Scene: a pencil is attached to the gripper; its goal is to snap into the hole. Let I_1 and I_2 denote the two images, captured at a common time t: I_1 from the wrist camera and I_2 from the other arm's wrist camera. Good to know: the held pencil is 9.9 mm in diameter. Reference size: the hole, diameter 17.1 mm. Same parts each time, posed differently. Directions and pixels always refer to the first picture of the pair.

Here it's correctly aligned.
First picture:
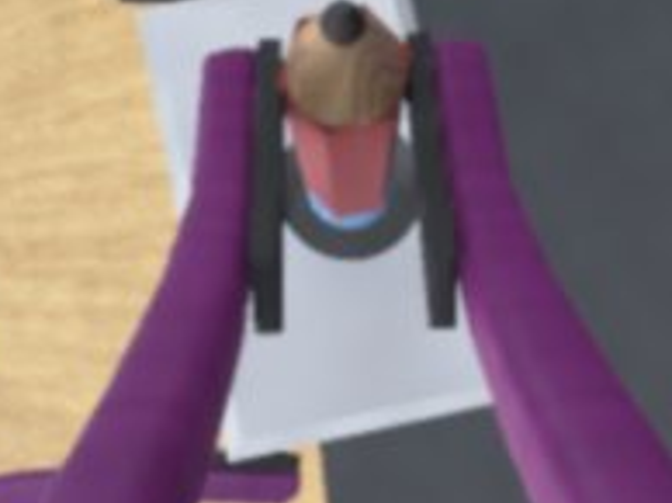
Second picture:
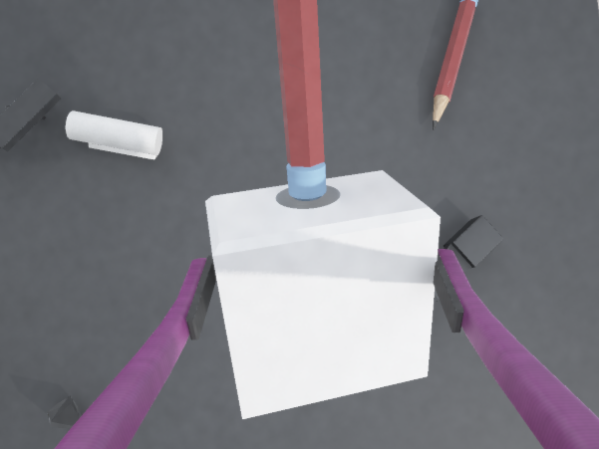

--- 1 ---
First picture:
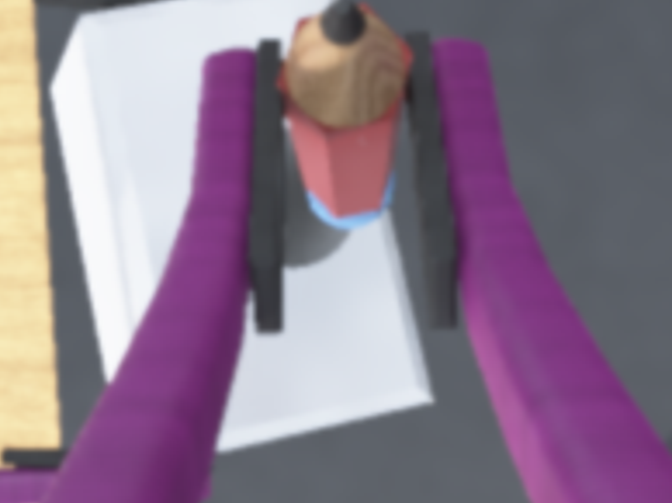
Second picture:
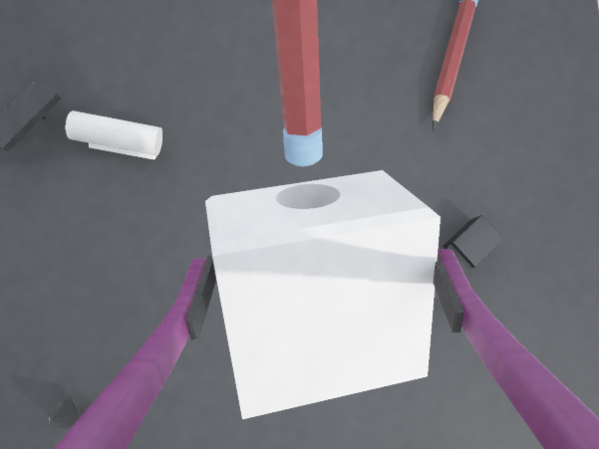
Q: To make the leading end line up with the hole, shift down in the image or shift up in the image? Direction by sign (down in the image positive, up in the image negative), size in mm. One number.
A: +0.3
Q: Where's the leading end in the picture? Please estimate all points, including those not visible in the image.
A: (349, 186)
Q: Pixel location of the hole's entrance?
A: (290, 196)
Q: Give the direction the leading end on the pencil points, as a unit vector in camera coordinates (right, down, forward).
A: [0.08, 0.24, 0.97]

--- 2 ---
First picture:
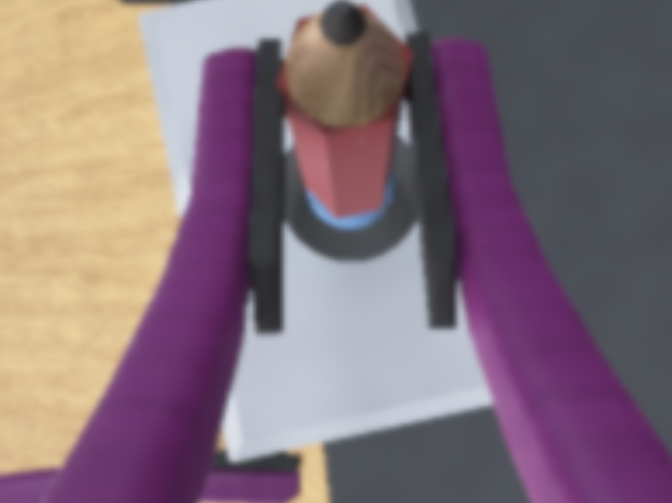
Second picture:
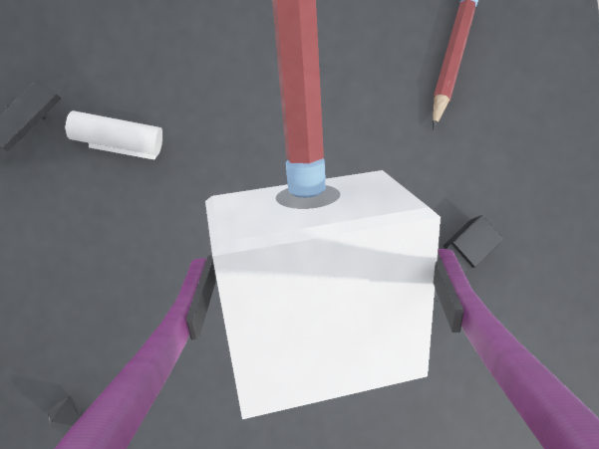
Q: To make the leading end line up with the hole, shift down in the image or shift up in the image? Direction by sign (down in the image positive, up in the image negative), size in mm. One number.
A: +0.1
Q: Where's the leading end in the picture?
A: (349, 186)
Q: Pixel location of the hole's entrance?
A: (350, 188)
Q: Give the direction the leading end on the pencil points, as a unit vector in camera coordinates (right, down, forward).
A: [0.08, 0.24, 0.97]

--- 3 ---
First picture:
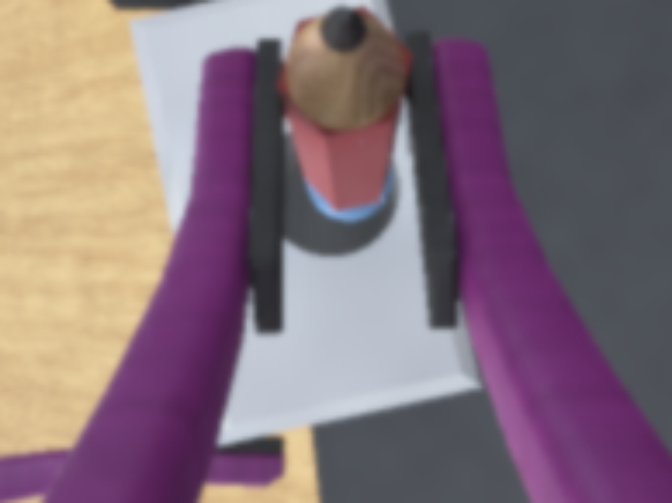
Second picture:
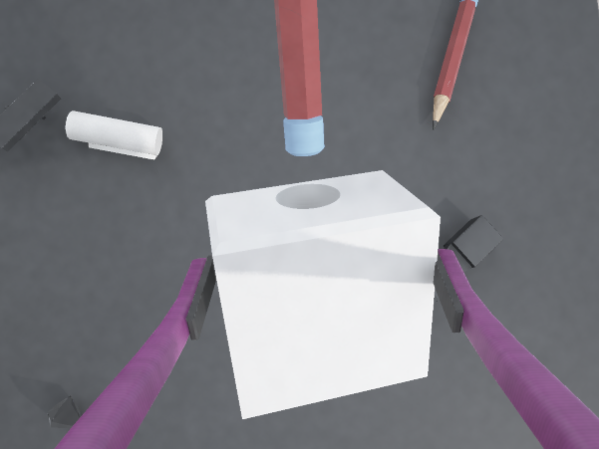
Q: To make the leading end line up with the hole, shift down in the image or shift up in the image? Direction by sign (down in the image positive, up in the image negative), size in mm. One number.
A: -0.1
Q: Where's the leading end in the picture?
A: (349, 177)
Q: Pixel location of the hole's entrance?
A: (330, 186)
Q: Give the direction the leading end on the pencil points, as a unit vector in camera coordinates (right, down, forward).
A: [0.08, 0.22, 0.97]

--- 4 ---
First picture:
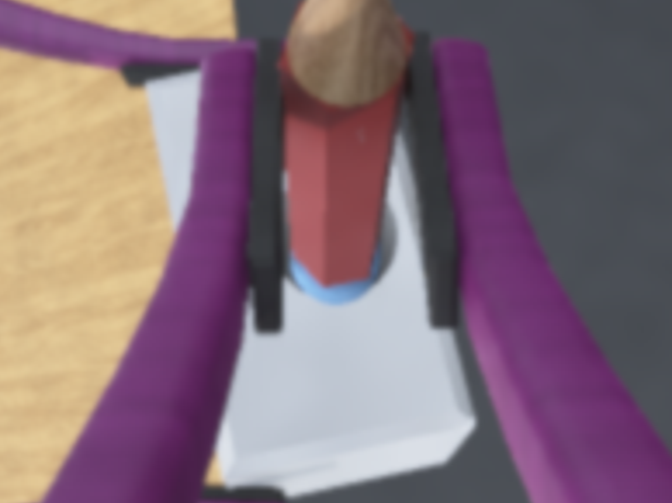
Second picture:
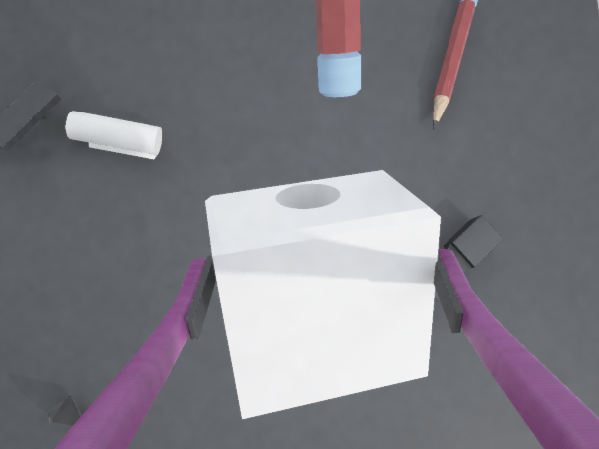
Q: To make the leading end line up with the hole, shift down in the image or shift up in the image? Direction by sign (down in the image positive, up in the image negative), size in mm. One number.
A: -9.2
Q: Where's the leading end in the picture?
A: (335, 263)
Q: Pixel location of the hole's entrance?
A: (332, 234)
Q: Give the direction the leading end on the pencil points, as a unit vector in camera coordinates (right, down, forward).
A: [0.05, 0.37, 0.93]

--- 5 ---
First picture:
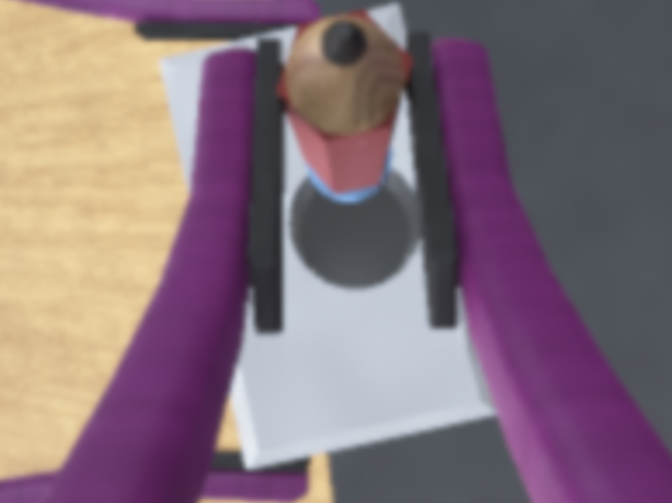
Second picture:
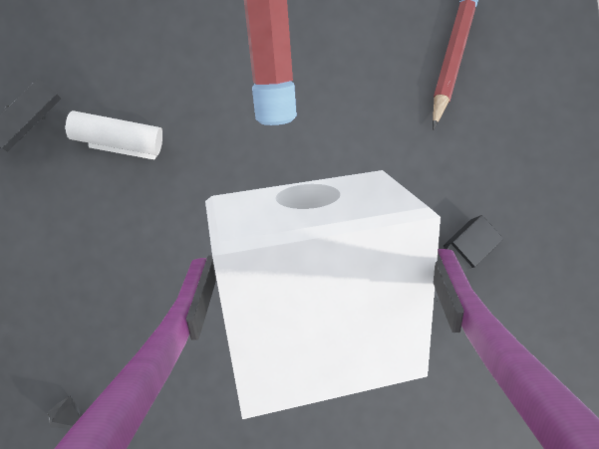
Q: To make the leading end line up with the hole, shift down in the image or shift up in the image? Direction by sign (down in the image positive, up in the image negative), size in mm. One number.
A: +6.4
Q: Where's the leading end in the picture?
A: (348, 158)
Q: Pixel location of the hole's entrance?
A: (354, 221)
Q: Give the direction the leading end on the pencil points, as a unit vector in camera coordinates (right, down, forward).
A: [0.08, 0.19, 0.98]
